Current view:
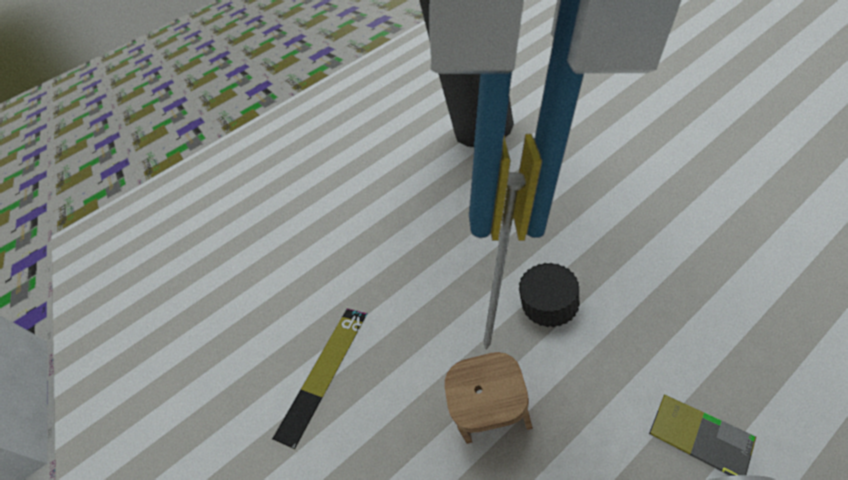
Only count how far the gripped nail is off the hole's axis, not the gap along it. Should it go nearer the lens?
No
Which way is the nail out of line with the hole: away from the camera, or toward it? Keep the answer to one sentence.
It is out of line toward the camera.
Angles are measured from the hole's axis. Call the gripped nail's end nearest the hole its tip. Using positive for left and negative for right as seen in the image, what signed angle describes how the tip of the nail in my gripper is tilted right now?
15°
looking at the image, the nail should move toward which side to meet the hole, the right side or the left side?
the left side
